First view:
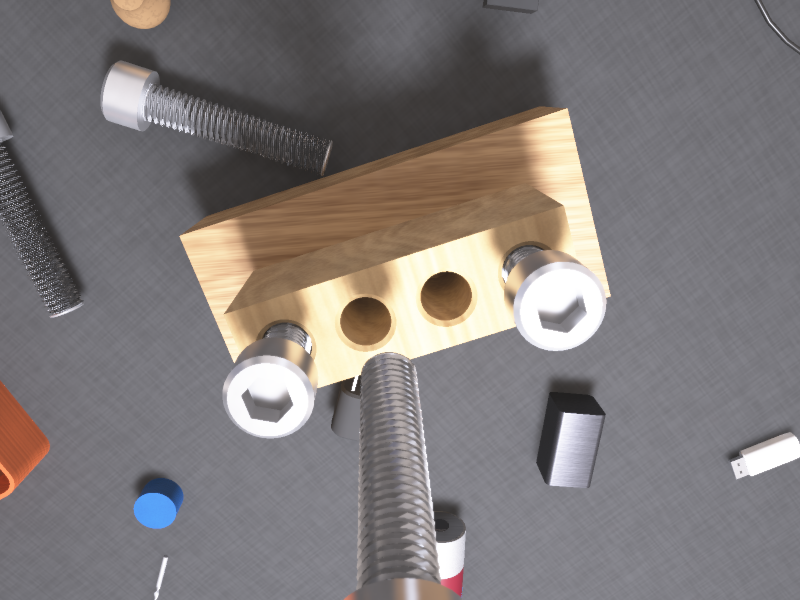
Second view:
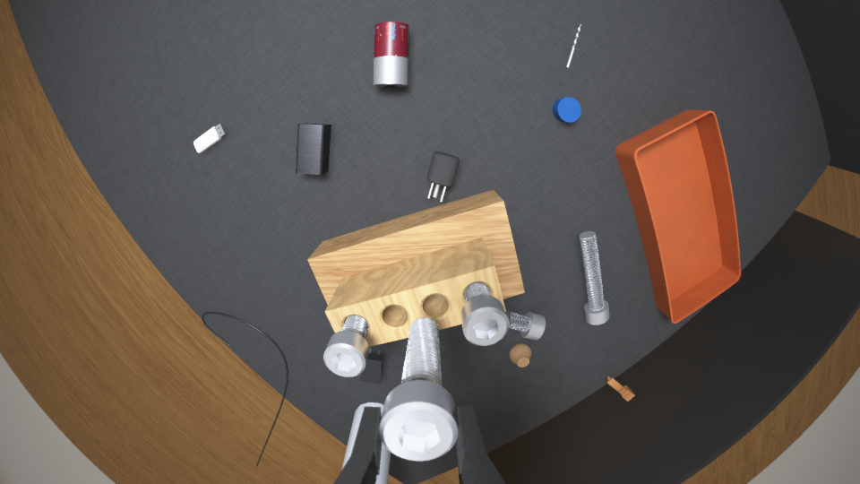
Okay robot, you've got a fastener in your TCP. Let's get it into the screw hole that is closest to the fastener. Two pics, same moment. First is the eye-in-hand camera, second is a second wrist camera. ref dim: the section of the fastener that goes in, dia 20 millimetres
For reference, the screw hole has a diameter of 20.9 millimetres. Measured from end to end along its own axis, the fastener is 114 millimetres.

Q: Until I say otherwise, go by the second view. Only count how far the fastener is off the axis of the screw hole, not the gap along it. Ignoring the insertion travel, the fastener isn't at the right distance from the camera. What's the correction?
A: Move it farther from the camera.

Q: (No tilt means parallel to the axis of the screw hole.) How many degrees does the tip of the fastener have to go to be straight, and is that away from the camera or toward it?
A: 11°, toward the camera

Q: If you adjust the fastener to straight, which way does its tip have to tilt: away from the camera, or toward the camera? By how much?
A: Toward the camera, 11 degrees
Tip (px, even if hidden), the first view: (388,374)
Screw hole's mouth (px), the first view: (365,323)
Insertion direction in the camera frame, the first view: [-0.04, -0.30, 0.95]
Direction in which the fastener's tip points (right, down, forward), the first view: [-0.04, -0.48, 0.88]
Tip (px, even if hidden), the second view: (424,330)
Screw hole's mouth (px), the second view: (435,307)
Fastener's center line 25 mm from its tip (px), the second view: (423,345)
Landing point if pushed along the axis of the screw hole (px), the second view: (425,301)
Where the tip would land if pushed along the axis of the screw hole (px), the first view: (386,333)

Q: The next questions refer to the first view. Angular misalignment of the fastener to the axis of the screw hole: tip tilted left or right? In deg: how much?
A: 1° left
